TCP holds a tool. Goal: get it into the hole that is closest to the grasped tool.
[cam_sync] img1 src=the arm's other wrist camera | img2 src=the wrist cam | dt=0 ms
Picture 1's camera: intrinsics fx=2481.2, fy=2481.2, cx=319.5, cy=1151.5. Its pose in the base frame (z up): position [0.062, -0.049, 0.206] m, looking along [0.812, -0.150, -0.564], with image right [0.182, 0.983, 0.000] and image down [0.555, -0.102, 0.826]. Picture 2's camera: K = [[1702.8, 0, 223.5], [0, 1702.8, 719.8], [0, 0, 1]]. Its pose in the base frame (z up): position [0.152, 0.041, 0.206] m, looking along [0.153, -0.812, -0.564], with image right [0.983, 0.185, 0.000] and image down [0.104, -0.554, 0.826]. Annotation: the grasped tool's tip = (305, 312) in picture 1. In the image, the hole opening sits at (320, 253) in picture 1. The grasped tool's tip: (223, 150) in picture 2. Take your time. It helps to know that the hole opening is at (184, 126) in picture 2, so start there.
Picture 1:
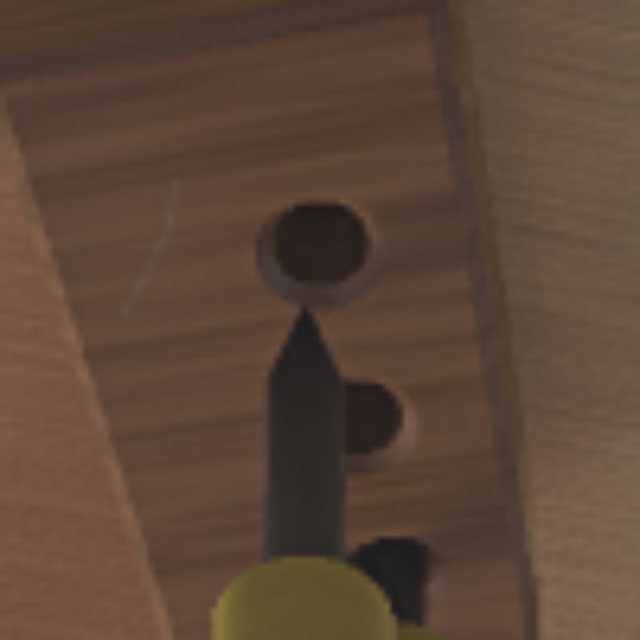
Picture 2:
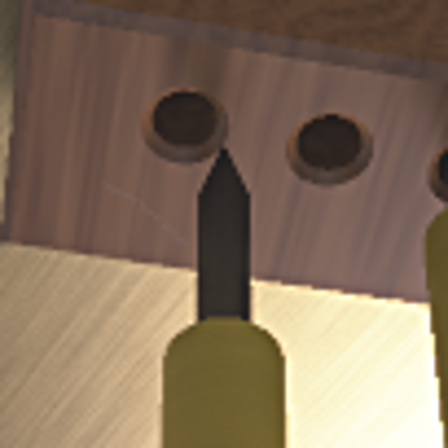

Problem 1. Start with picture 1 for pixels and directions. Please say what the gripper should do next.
Shift the tool 1 mm right and 5 mm towards the camera. Then slide it straight in.
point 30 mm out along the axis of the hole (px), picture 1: (320, 548)
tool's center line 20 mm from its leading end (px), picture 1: (304, 501)
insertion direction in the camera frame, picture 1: [0.00, -0.83, 0.56]
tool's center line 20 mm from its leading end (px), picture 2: (223, 279)
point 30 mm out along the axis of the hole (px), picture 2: (180, 328)
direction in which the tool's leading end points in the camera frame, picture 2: [0.00, -0.83, 0.56]
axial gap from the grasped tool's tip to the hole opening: 0 mm
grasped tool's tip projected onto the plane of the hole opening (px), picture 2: (223, 149)
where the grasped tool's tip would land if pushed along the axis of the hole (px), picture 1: (305, 311)
